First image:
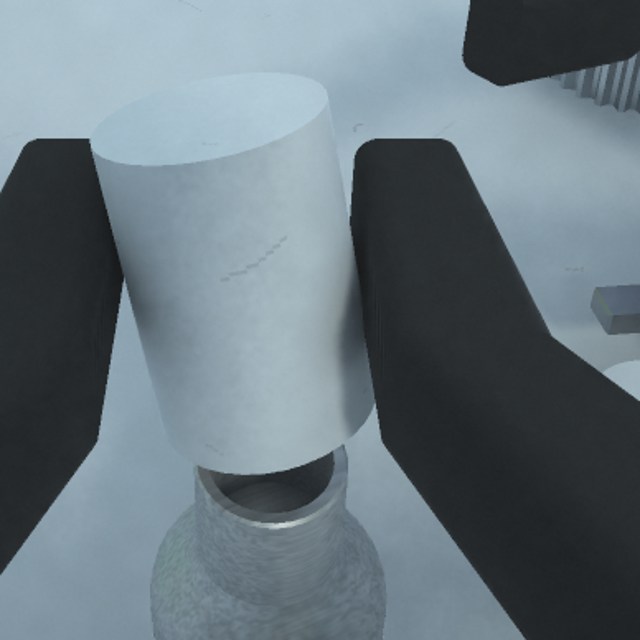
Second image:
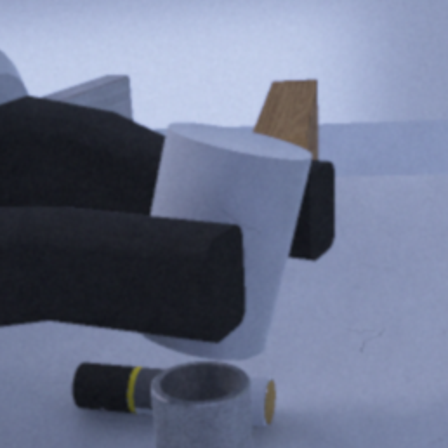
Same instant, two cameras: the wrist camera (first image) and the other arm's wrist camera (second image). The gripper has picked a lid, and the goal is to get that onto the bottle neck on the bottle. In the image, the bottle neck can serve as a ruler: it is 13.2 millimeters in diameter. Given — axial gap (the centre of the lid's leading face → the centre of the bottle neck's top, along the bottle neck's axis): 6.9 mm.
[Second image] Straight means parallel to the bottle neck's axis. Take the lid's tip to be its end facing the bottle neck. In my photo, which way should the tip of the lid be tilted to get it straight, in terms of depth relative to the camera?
Away from the camera

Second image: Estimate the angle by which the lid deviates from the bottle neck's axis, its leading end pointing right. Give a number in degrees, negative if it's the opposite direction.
-15

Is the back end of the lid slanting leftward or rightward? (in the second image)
It slants rightward.
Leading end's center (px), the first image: (269, 400)
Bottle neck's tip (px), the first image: (271, 457)
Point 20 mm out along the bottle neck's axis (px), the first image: (275, 276)
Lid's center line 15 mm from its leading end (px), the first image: (234, 238)
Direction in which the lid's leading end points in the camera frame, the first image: [0.19, 0.93, 0.31]
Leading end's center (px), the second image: (198, 333)
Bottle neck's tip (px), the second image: (200, 381)
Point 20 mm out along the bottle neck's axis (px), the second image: (190, 237)
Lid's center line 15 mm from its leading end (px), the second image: (222, 221)
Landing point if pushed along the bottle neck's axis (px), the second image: (201, 381)
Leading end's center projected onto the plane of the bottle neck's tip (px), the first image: (267, 457)
